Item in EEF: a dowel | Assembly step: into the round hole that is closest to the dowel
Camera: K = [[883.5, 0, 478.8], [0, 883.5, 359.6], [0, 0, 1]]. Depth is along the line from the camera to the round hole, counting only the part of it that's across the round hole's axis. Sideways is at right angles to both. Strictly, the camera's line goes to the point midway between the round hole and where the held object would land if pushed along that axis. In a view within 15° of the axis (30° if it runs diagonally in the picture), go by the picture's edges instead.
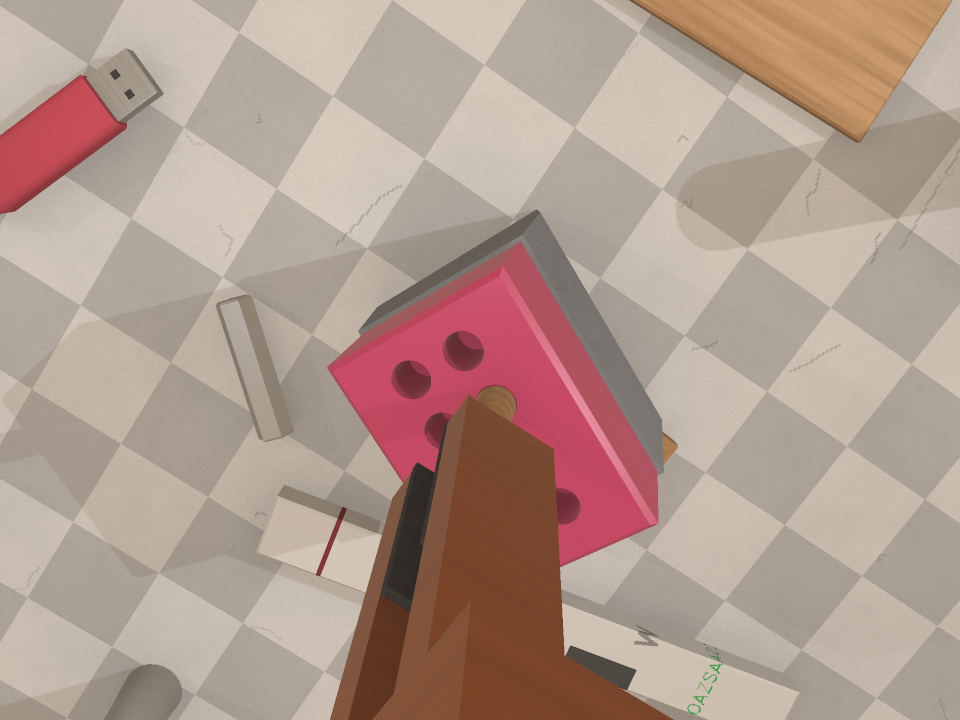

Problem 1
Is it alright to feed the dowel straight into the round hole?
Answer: Yes. It's lined up and straight, so guide it straight in.

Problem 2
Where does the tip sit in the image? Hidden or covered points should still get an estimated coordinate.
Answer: x=496, y=404

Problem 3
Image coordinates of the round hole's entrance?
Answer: x=496, y=404

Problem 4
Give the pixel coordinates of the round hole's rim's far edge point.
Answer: x=488, y=421

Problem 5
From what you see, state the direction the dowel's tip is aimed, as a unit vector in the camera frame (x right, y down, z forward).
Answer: [0.17, -0.29, 0.94]

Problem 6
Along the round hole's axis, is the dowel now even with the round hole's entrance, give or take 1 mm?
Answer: yes

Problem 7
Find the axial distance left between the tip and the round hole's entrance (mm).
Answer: 0.2

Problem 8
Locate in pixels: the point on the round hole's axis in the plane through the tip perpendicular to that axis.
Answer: x=496, y=404

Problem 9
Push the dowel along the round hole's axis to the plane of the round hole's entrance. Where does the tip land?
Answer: x=496, y=403

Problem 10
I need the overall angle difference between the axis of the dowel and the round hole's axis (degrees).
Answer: 1
